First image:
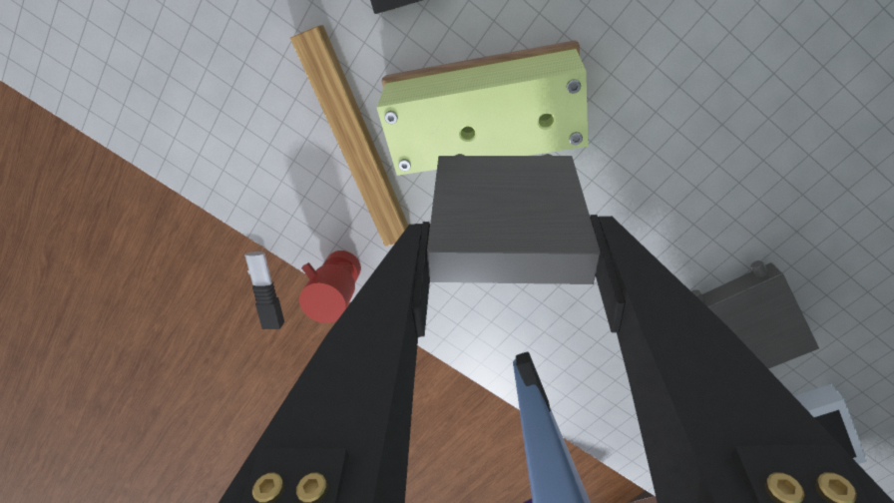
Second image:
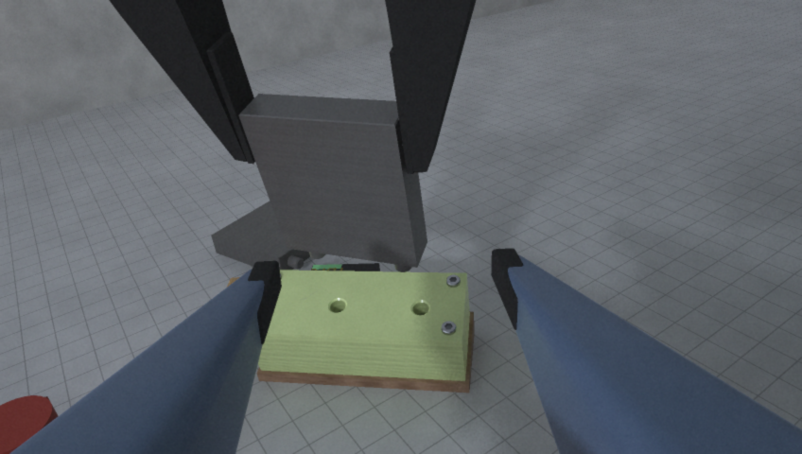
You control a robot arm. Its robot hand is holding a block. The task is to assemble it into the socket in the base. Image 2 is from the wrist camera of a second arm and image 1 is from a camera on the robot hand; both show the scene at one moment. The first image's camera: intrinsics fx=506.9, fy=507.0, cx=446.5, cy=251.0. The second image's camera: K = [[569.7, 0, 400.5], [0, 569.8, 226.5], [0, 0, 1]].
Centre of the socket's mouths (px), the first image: (506, 127)
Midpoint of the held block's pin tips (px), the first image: (503, 160)
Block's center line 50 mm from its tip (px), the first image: (509, 233)
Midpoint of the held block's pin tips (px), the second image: (360, 260)
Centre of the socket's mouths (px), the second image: (378, 306)
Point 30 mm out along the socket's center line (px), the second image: (366, 257)
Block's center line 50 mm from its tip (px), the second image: (333, 156)
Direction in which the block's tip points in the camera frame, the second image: [0.13, 0.73, 0.67]
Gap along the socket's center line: 28.5 mm
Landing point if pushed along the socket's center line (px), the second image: (371, 307)
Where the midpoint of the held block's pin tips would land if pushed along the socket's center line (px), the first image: (500, 129)
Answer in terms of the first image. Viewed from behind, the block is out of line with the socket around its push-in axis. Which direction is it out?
Clockwise
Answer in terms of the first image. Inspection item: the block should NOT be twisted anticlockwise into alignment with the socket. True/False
False
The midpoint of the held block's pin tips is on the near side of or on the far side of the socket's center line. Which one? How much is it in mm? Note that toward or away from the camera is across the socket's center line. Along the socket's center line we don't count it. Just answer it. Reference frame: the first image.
Far side, 0.5 mm
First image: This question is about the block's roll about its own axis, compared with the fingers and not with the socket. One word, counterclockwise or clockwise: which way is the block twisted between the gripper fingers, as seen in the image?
clockwise
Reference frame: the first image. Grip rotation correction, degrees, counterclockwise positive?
+3°
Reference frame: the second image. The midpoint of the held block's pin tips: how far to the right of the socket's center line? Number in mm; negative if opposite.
-2.7
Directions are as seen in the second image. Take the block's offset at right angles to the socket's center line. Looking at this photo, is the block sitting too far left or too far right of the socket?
It's sitting too far left.
